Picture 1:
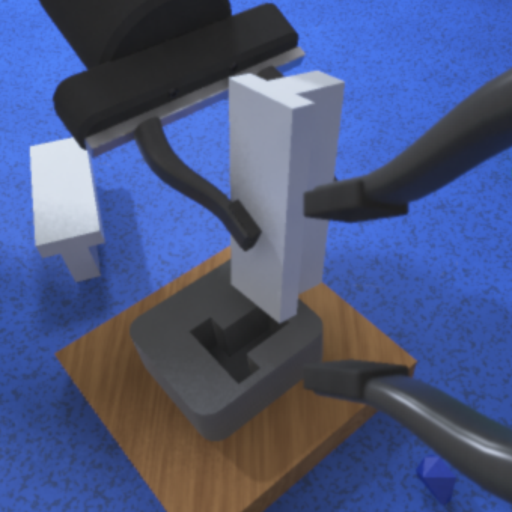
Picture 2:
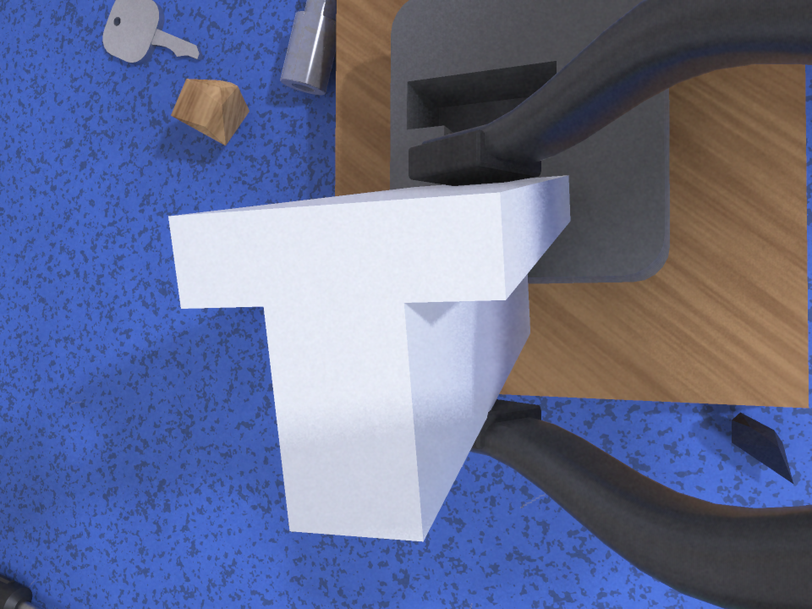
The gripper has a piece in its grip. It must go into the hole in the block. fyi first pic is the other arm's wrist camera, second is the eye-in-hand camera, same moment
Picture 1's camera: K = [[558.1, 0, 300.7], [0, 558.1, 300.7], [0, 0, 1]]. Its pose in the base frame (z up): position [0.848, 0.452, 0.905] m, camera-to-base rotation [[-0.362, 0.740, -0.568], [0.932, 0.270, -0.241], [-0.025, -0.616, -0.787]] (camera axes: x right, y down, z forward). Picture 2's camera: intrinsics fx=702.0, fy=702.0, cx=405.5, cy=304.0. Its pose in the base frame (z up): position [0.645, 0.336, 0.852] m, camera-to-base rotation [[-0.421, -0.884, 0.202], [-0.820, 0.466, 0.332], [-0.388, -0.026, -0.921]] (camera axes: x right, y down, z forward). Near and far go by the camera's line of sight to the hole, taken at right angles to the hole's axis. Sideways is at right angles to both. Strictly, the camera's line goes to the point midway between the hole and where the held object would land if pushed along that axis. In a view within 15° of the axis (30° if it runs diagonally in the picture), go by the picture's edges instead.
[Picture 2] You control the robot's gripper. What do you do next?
Swing the piece's back end 8° up in the image and 12° away from the camera, pivoting on its tip. Shift the piece 22.6 mm up in the image and 20.5 mm away from the camera. Then push it straight in.
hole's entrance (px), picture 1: [246, 333]
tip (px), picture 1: [283, 288]
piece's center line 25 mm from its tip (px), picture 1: [286, 248]
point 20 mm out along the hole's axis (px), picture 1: [241, 309]
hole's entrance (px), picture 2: [478, 148]
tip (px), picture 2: [493, 258]
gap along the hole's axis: 5.8 mm
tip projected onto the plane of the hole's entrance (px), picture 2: [499, 260]
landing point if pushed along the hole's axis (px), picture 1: [284, 295]
